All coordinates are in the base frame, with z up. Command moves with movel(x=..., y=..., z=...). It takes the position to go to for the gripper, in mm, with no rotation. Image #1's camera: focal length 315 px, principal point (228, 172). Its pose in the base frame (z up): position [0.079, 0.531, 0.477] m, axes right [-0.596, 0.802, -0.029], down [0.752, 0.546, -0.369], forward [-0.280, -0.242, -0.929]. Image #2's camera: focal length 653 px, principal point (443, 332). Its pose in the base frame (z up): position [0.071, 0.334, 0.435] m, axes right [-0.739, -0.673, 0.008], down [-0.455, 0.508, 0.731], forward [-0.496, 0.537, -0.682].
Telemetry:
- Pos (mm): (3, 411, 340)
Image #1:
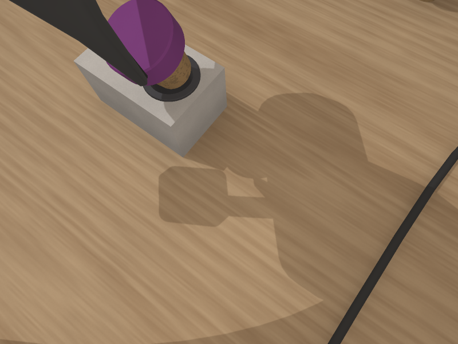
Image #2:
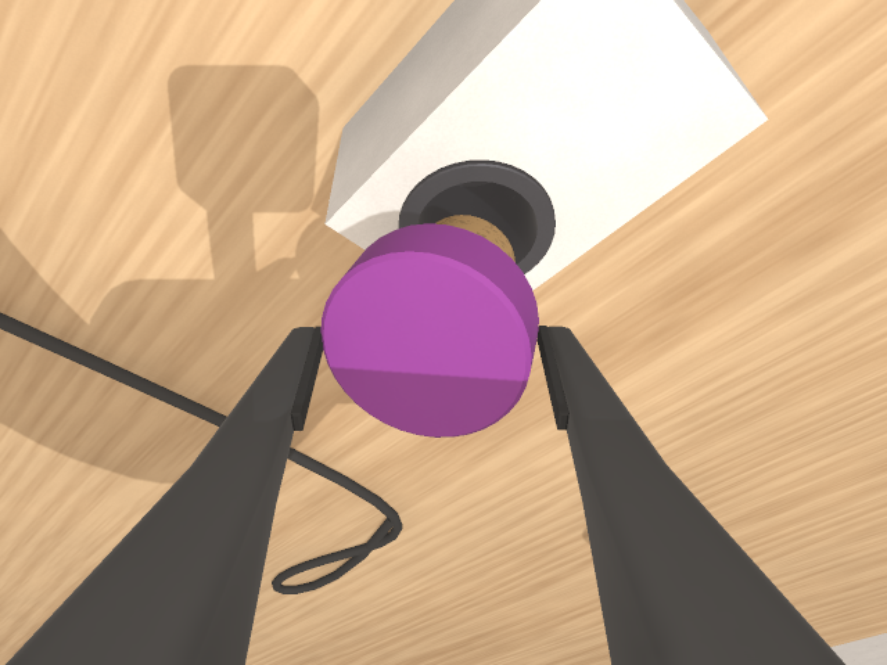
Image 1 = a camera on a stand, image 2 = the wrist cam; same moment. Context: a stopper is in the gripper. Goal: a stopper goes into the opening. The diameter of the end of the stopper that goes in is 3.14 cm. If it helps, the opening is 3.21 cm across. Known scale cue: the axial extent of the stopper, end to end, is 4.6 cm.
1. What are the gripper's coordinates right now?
(3, 411, 340)
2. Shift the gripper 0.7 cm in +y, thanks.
movel(x=3, y=418, z=340)
